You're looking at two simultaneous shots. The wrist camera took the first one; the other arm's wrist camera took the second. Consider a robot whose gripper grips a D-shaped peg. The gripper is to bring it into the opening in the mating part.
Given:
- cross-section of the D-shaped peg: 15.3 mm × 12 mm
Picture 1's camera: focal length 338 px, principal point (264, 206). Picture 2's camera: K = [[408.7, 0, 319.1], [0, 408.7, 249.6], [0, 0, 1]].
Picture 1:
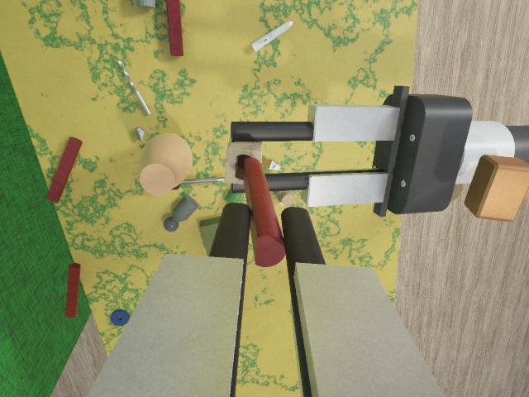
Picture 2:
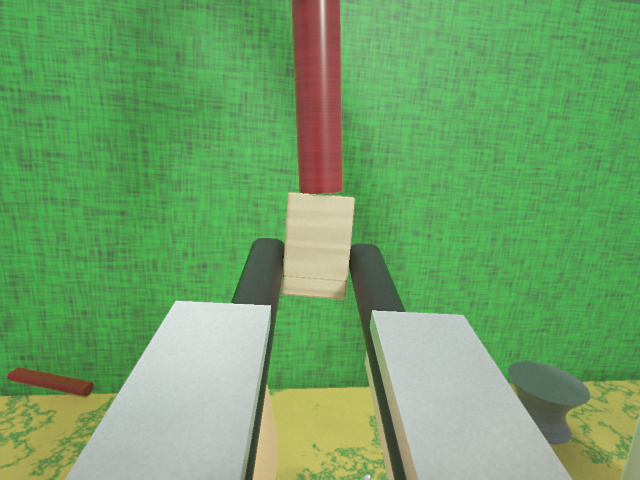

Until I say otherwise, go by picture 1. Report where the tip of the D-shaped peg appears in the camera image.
(250, 169)
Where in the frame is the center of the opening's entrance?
(243, 167)
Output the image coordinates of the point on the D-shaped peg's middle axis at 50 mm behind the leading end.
(257, 206)
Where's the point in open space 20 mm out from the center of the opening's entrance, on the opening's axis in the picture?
(241, 176)
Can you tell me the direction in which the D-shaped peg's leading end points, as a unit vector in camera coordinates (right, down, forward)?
[-0.11, -0.47, 0.88]
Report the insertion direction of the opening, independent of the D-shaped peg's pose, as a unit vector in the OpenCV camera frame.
[0.00, -0.36, 0.93]
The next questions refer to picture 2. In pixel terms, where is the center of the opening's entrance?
(321, 194)
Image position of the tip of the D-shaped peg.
(320, 191)
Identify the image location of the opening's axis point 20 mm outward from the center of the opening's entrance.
(326, 137)
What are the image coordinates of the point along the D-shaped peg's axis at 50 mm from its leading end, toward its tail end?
(316, 31)
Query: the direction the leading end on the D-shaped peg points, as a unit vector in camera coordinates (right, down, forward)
[0.03, 0.97, 0.26]
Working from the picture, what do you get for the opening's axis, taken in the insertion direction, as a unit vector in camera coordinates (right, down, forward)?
[-0.08, 0.99, 0.14]
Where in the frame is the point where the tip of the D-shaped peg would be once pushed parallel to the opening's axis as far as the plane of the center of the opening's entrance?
(320, 194)
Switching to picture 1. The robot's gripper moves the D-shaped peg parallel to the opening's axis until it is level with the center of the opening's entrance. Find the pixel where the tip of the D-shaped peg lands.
(250, 168)
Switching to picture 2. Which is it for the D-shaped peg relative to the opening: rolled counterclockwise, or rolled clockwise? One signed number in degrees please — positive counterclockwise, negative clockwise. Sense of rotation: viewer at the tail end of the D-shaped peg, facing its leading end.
1
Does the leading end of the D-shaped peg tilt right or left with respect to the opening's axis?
right
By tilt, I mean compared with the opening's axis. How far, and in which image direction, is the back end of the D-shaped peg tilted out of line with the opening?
6° to the left
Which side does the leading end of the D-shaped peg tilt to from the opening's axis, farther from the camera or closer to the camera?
farther
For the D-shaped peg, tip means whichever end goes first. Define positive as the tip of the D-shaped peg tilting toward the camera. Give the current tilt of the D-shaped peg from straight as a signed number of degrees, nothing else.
-7
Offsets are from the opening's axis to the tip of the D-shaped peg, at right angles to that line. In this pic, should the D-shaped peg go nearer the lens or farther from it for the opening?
Farther
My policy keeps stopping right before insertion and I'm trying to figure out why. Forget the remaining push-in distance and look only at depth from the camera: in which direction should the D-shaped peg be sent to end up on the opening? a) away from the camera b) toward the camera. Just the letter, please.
a
